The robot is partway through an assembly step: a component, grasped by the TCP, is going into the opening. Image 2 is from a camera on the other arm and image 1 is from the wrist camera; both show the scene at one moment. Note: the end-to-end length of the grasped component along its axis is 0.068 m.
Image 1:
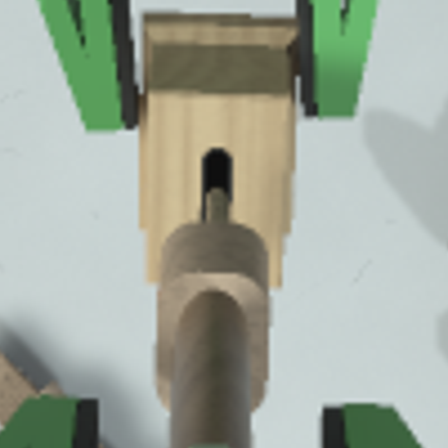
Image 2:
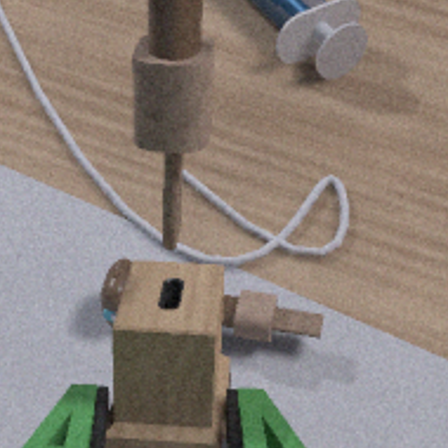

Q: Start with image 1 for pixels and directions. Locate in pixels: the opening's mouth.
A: (216, 193)
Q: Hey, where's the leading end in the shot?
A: (215, 229)
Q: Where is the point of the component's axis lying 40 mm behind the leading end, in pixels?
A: (210, 425)
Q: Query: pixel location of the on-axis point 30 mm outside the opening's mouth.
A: (213, 321)
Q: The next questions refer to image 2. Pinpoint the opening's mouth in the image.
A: (171, 293)
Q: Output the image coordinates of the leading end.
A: (172, 236)
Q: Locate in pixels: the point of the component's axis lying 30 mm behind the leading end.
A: (175, 17)
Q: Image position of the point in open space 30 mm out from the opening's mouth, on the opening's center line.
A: (174, 89)
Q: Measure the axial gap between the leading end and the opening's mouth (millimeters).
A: 9.1 mm
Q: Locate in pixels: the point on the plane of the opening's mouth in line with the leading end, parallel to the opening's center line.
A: (171, 293)
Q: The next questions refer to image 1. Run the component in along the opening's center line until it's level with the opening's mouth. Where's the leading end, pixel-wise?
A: (216, 193)
